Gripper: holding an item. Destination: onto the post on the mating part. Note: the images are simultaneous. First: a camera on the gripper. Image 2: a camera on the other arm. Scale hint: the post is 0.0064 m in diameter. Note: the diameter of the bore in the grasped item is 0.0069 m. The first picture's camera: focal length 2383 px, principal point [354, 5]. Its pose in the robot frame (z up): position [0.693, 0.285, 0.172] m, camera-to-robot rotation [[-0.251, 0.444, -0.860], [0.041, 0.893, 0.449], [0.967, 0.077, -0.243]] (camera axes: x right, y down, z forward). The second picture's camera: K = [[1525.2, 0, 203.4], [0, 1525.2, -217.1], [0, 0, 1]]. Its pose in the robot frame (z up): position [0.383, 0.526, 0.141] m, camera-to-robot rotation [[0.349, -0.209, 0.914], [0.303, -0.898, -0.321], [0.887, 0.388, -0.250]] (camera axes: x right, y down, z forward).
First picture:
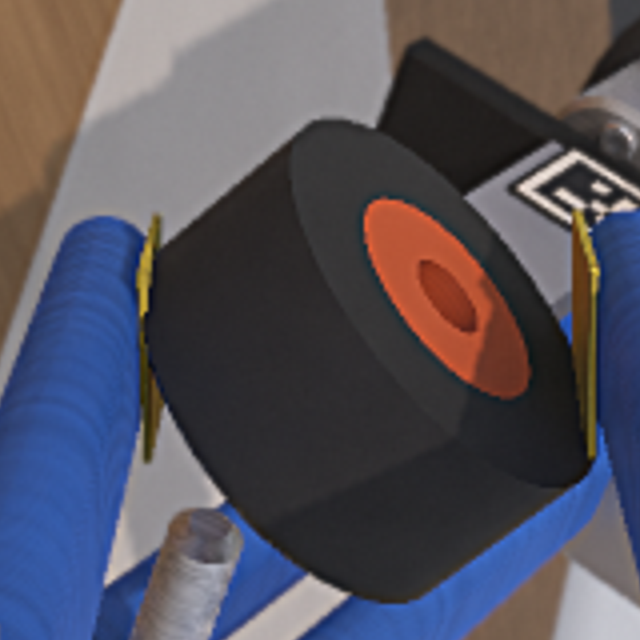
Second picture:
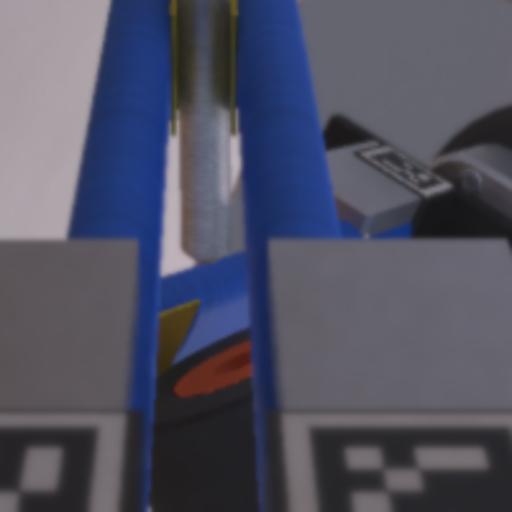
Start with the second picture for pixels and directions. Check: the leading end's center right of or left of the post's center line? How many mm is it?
4 mm right

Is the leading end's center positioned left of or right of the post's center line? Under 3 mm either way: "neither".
Right

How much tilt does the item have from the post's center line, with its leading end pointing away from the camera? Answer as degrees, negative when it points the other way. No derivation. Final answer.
19

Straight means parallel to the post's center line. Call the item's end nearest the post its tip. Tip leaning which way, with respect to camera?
Away from the camera.

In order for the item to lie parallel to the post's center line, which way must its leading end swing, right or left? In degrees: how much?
22° right

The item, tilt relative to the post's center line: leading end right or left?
Left
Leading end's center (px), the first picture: [292, 418]
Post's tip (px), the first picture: [210, 523]
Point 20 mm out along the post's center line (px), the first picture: [274, 343]
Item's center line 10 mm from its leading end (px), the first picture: [384, 346]
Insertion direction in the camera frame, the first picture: [-0.28, 0.82, 0.50]
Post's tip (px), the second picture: [206, 256]
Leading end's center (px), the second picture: [237, 362]
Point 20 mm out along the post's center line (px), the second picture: [207, 397]
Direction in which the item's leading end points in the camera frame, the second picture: [-0.38, -0.92, 0.11]
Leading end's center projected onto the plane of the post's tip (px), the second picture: [237, 253]
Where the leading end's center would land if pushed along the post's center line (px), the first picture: [242, 554]

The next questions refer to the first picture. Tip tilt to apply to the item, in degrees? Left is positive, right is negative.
-28°

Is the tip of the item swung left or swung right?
It's swung left.
